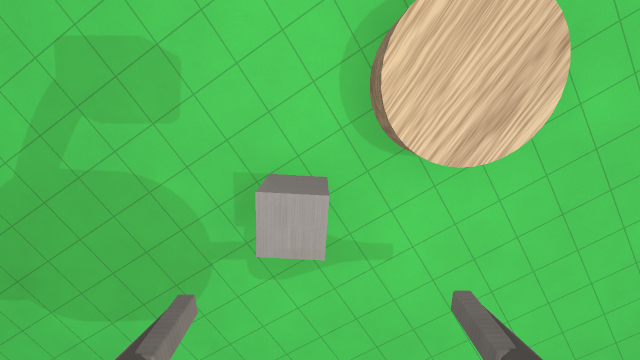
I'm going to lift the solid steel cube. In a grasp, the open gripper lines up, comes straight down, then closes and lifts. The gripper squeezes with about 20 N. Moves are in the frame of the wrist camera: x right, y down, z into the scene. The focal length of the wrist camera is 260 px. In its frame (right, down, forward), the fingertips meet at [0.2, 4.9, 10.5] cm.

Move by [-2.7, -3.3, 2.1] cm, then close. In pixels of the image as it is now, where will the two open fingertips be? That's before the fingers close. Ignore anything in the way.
[162, 215] and [374, 211]

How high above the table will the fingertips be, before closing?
0.7 cm

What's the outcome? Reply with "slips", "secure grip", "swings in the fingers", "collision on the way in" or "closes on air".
secure grip

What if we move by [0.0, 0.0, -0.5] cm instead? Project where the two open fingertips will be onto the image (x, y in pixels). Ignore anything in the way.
[191, 309] and [457, 305]

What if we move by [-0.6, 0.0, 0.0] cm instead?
[183, 302] and [437, 299]
